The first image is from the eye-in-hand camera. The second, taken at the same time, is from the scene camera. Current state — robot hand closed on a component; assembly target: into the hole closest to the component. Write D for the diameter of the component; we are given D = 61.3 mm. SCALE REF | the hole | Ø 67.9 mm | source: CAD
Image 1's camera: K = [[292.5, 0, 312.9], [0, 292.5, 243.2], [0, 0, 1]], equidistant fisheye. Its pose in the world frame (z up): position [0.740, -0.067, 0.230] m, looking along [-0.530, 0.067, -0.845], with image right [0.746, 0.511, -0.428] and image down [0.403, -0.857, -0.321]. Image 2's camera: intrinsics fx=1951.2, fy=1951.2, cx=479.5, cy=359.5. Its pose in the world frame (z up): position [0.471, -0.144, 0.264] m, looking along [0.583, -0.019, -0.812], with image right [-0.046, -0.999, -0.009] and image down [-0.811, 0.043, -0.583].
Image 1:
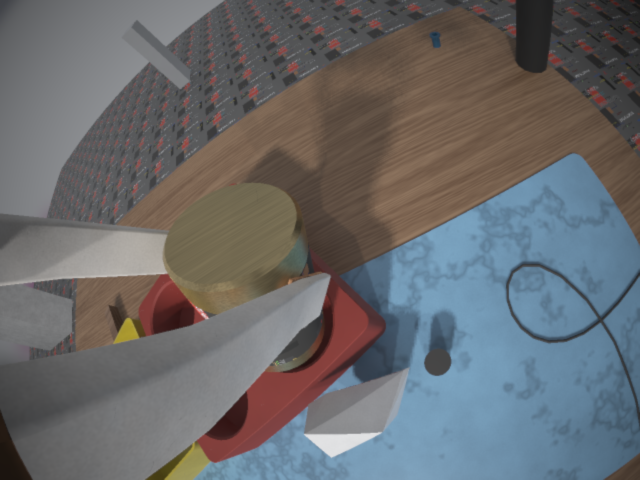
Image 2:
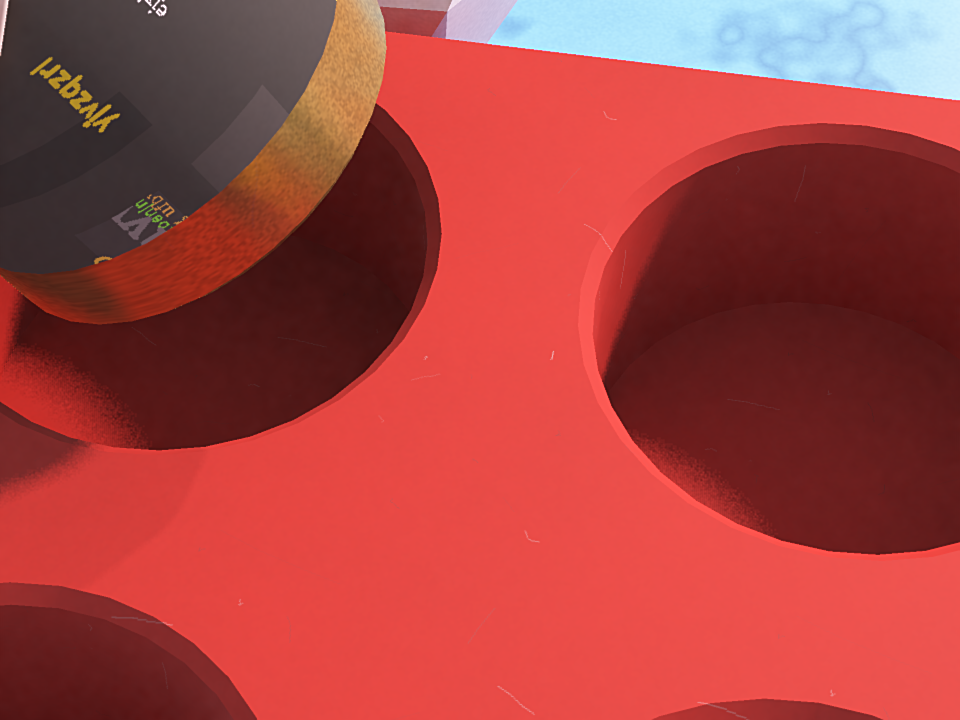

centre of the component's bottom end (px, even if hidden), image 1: (277, 328)
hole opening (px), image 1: (286, 321)
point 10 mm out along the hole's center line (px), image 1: (278, 319)
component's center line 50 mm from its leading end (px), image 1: (254, 284)
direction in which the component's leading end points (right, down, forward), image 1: [0.13, 0.67, 0.73]
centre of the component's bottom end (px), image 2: (194, 136)
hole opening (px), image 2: (180, 235)
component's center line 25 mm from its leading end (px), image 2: (79, 16)
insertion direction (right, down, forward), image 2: [0.01, 0.58, 0.81]
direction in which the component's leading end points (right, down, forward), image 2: [0.47, 0.51, 0.72]
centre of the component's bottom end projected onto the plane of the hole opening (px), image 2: (208, 206)
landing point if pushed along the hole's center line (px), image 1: (288, 329)
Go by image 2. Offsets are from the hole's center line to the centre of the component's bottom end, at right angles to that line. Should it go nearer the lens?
Yes
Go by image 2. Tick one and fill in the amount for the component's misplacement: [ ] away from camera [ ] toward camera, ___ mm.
Away from camera, 4.2 mm
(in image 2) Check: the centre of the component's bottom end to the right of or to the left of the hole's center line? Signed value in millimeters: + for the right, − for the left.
4.5
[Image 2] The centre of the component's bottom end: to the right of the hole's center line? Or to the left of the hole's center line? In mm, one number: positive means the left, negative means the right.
-4.5
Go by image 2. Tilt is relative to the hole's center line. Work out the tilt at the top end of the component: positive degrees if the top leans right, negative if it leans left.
-27°
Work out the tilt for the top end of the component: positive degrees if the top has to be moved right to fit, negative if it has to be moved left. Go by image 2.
+27°
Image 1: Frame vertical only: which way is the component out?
Toward the bottom
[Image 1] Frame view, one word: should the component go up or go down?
up
